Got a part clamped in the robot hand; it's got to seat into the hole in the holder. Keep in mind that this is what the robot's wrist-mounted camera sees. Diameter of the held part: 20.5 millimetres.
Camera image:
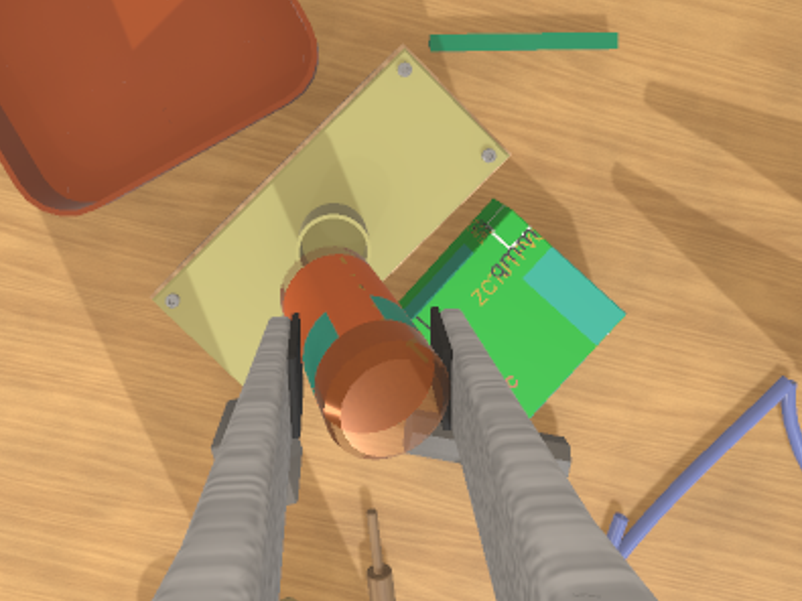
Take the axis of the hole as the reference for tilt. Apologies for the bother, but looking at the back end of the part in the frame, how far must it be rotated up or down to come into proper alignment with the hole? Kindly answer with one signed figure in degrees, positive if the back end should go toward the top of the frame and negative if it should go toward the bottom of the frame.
+10°

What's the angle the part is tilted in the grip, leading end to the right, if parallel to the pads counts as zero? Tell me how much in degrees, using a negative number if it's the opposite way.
-14

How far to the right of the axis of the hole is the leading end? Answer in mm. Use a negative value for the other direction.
-1

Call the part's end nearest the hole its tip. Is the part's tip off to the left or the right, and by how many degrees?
The left, 14°

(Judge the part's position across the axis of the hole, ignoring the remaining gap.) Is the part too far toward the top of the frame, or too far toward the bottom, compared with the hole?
Too far toward the top

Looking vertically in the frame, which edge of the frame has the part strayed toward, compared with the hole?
The top edge
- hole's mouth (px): [333, 252]
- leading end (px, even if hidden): [326, 288]
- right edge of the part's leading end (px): [363, 283]
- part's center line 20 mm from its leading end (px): [351, 334]
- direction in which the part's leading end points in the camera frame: [-0.27, -0.23, 0.93]
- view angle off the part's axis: 28°
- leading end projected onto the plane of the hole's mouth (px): [328, 226]
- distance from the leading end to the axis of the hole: 8 mm
